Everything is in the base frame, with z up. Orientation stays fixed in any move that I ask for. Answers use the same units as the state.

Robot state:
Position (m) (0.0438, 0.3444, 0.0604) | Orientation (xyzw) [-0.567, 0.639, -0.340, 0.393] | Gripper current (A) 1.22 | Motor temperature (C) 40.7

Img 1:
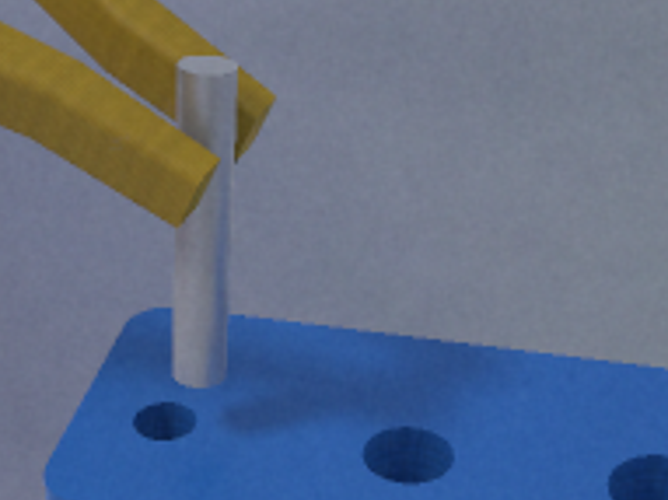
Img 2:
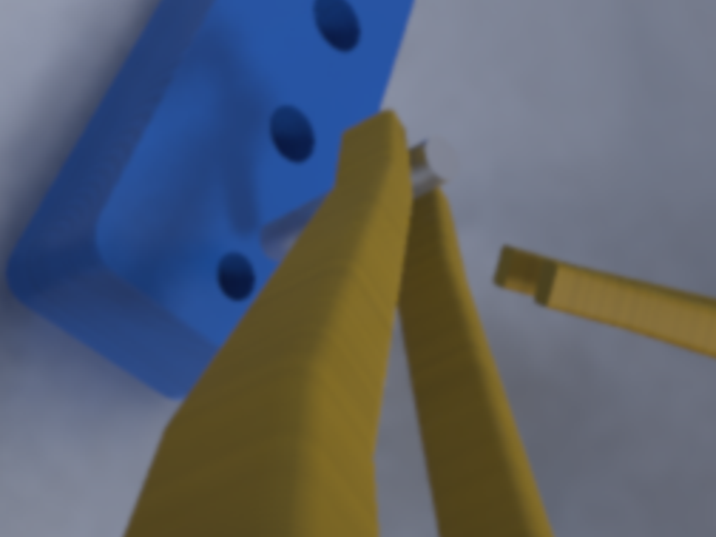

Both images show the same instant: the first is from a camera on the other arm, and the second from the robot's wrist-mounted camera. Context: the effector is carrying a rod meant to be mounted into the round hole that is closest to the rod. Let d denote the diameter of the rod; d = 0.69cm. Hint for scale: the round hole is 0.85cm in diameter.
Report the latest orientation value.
[-0.567, 0.639, -0.340, 0.393]
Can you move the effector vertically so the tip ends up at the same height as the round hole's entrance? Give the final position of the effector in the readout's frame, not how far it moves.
(0.0438, 0.3444, 0.0522)
